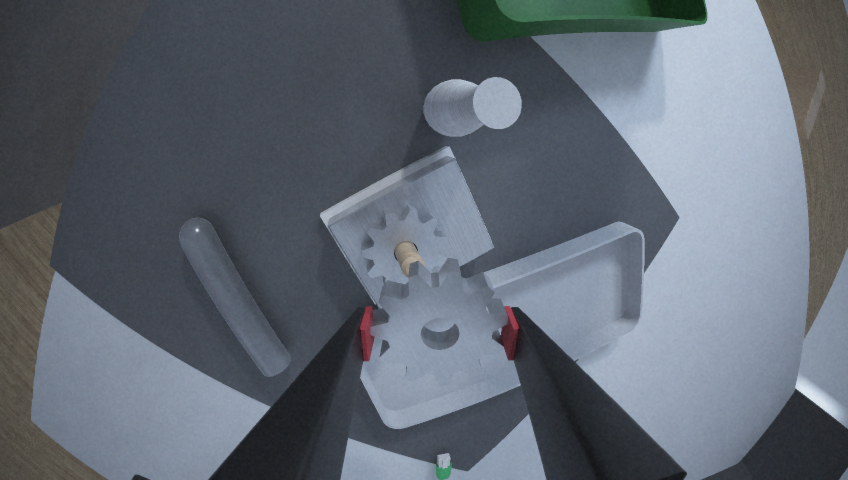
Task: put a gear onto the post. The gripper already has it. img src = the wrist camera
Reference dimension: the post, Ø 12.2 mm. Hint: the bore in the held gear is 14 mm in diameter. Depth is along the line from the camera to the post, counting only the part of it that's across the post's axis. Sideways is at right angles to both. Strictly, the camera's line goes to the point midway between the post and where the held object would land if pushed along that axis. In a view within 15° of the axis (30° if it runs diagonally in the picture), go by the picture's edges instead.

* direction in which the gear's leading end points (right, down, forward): [0.00, -0.32, 0.95]
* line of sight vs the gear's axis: 31.0°
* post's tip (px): (413, 269)
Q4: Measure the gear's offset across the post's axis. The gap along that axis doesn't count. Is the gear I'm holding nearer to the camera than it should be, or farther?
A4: It's farther than it should be.
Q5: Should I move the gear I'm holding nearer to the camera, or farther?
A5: I should move it nearer.
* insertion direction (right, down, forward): [-0.21, -0.31, 0.93]
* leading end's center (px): (438, 317)
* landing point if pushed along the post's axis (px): (416, 270)
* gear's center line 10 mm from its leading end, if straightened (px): (445, 330)
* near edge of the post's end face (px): (410, 262)
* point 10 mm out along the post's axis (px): (417, 277)
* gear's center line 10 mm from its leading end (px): (439, 330)
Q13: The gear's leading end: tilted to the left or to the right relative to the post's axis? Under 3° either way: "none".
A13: right
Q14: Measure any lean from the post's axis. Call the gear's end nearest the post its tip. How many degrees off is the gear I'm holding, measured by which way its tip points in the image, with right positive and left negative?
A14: 11.2°
